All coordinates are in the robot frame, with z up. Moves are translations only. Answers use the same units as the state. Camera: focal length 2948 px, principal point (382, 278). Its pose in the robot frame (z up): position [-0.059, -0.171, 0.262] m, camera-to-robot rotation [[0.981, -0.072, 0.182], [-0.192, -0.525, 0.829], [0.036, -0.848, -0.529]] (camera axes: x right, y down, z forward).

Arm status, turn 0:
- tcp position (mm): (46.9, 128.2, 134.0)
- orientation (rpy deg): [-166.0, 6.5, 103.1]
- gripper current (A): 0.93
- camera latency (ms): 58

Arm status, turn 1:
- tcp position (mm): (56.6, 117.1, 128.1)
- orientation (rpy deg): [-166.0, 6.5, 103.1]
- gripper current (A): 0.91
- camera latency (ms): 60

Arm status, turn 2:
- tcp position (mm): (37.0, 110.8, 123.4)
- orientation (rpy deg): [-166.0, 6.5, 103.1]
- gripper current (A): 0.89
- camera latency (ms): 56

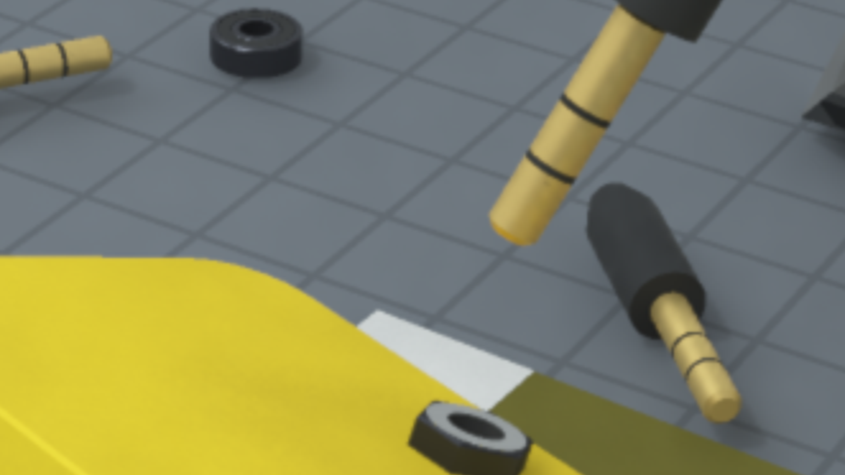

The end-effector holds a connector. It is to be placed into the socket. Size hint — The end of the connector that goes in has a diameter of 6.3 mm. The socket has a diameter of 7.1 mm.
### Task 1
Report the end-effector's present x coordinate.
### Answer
37.0 mm

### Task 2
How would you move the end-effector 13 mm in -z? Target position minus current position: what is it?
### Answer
(0.0, 0.0, -13.0)
